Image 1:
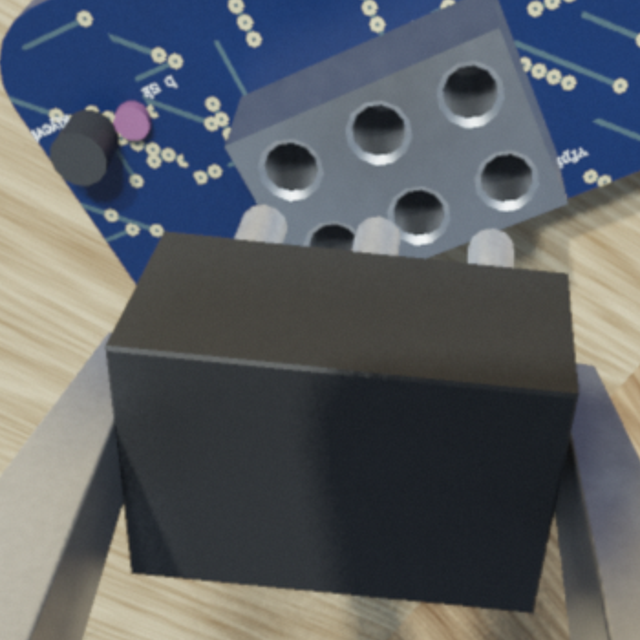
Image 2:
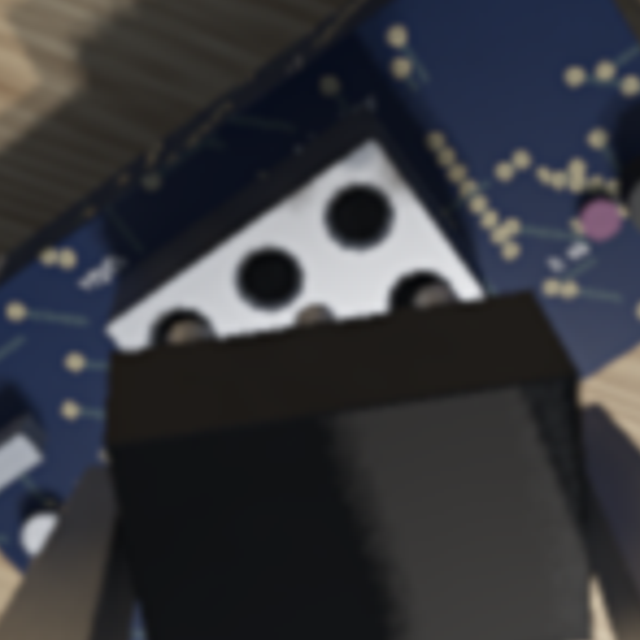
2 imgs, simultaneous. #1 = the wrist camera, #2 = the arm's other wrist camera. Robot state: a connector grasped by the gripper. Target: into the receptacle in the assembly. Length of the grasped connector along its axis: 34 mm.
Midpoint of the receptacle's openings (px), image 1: (399, 175)
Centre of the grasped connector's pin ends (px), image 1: (375, 286)
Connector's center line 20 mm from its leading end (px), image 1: (355, 393)
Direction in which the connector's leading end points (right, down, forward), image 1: [0.05, -0.61, 0.79]
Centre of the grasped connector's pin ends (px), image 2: (323, 382)
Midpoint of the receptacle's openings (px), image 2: (301, 320)
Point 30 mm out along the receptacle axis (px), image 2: (307, 435)
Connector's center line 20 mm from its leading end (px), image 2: (343, 471)
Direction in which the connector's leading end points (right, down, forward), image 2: [-0.09, -0.49, 0.87]
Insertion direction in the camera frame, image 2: [-0.04, -0.49, 0.87]
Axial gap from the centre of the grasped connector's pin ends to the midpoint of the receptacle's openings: 23.2 mm
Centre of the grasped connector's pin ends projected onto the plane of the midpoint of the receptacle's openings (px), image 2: (317, 298)
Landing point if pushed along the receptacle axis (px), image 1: (381, 191)
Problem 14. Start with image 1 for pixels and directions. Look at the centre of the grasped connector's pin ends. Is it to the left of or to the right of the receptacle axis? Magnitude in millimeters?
2.1 mm left
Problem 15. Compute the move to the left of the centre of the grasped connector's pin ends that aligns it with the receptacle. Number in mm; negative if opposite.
-2.1
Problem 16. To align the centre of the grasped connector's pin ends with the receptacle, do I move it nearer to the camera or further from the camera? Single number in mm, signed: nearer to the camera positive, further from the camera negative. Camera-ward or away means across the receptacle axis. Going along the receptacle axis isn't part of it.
2.3
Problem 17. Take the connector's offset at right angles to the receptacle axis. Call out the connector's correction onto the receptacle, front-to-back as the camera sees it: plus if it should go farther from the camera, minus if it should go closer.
-2.3 mm
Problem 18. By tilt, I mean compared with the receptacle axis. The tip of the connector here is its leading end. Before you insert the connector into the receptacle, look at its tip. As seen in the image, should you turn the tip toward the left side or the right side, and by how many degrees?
The left side, 3.3 degrees
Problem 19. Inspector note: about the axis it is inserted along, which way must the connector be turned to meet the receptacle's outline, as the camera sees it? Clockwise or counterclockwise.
counterclockwise
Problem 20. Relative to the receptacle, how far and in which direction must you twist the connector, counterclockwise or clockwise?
Twist it 28.3° counterclockwise.
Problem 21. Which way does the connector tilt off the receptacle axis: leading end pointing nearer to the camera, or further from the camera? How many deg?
0.2° further
